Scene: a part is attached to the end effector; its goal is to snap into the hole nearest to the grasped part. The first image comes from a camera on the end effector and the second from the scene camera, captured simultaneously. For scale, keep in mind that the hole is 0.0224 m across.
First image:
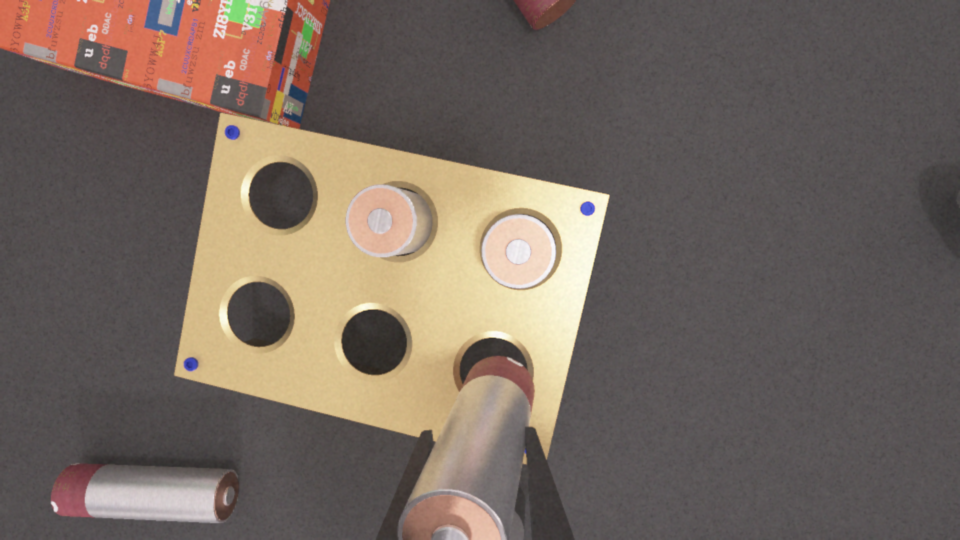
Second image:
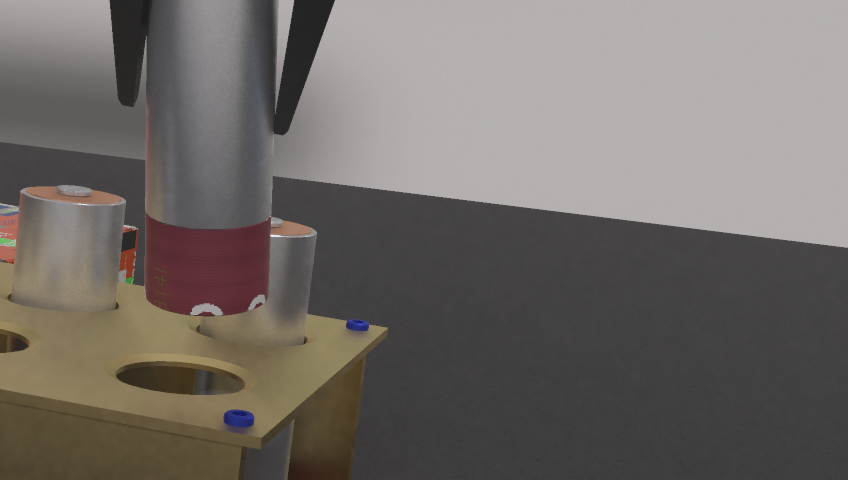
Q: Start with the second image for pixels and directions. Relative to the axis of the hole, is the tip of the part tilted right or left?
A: Right
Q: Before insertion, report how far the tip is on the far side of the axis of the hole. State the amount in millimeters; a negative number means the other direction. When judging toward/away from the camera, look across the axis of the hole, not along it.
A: -2.0
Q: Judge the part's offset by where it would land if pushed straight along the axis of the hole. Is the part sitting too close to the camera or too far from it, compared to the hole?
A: Too close
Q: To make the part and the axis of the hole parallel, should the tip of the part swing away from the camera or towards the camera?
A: Towards
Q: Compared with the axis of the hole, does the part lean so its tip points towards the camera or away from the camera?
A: Away
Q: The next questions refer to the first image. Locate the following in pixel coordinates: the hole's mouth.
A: [493, 371]
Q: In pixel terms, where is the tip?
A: [499, 388]
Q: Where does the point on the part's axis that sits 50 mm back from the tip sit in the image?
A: [470, 481]
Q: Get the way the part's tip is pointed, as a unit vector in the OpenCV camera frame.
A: [0.16, -0.21, 0.96]
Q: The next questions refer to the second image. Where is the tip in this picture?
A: [206, 296]
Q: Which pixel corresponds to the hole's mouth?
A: [181, 373]
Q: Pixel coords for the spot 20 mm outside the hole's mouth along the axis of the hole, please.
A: [193, 260]
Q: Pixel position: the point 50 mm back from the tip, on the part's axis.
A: [213, 3]
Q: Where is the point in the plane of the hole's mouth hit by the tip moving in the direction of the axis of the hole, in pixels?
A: [197, 377]
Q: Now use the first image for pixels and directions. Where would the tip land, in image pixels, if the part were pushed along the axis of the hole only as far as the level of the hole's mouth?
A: [502, 376]
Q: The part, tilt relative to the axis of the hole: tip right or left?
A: Right
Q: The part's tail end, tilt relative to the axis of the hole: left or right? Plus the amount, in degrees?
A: Left, 4 degrees
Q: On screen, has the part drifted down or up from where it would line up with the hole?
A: Down
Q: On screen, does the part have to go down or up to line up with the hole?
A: Up
